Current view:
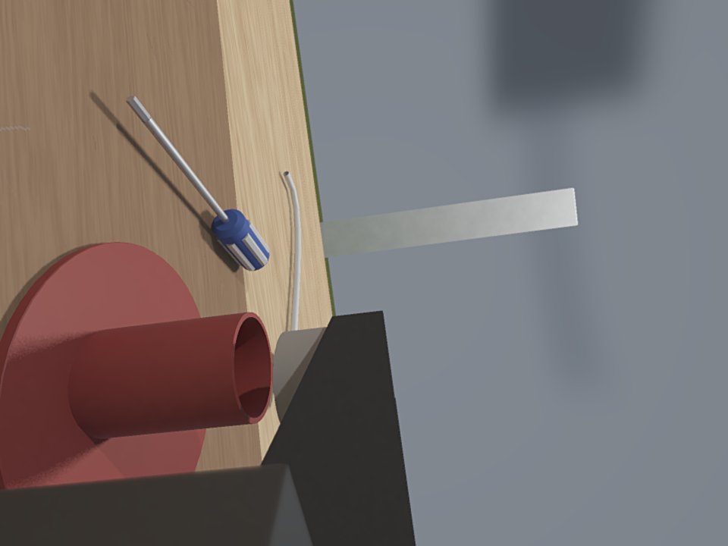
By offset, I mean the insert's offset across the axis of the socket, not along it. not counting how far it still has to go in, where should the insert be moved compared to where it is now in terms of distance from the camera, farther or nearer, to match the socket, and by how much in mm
farther, 10 mm

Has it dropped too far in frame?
Yes

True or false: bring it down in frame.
False
